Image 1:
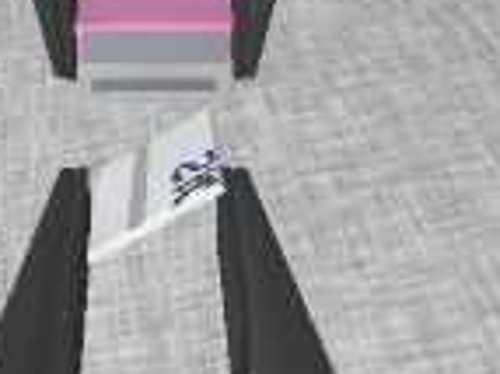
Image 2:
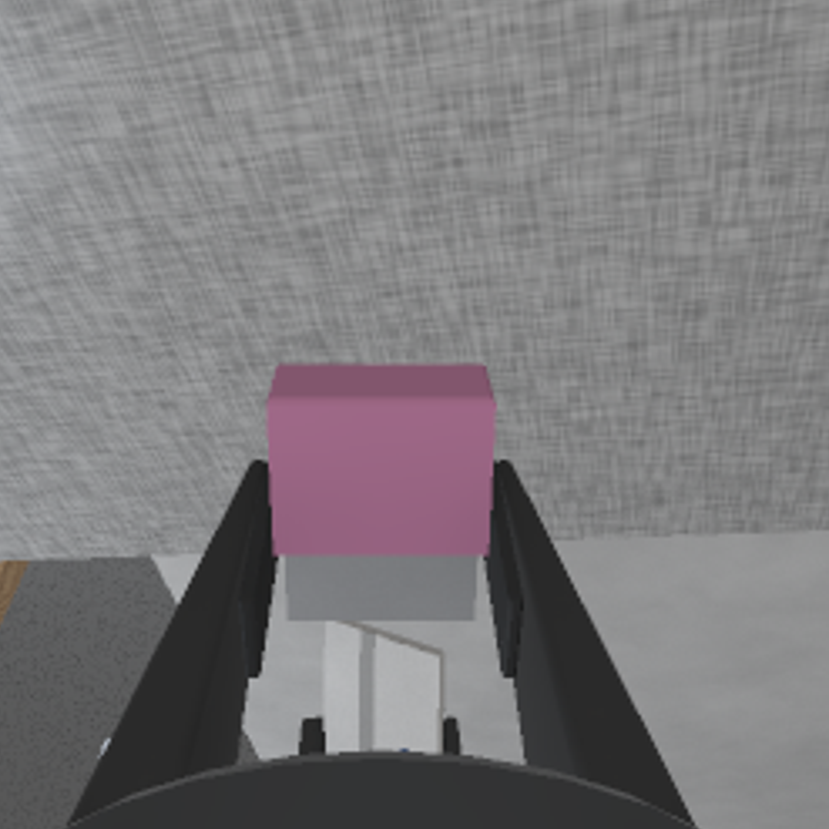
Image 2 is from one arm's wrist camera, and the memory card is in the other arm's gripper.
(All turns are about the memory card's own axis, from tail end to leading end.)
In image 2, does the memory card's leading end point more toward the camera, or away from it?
toward

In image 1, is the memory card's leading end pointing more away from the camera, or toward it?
away

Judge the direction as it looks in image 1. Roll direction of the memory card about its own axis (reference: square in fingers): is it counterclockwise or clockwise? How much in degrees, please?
30° counterclockwise

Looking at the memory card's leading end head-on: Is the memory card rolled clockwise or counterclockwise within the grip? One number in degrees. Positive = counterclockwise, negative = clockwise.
-30
